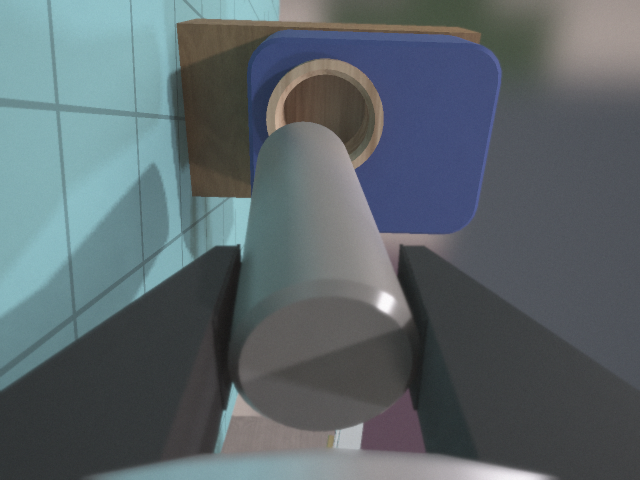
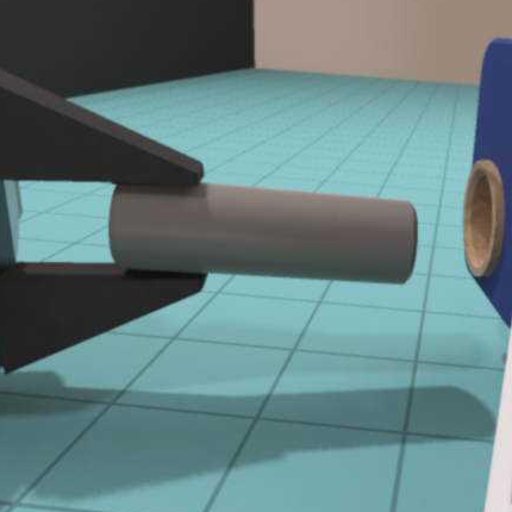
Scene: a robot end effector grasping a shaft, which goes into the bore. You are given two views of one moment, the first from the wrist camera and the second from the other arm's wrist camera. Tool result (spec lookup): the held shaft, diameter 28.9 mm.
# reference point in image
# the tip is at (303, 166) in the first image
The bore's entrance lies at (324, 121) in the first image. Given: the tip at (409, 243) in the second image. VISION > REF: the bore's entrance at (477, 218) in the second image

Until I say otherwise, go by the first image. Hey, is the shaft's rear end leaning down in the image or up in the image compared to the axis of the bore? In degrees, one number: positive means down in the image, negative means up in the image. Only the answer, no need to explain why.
0
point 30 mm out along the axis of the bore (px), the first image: (325, 145)
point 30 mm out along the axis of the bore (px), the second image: (394, 217)
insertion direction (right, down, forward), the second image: [0.98, 0.00, 0.19]

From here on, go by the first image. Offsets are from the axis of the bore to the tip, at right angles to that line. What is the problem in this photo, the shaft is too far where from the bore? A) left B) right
A

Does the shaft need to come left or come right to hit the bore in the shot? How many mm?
Right, 7.0 mm
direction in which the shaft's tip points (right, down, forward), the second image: [0.98, 0.06, 0.21]
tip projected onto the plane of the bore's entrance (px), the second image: (481, 243)
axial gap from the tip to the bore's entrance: 25.6 mm

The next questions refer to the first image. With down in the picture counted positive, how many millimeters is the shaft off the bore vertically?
7.9 mm

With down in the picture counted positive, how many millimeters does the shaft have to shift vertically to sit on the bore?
-7.9 mm
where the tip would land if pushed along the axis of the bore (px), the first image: (305, 143)
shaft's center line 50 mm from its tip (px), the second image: (259, 232)
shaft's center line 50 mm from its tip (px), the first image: (311, 238)

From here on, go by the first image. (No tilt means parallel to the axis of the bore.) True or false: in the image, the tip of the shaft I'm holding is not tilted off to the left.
False
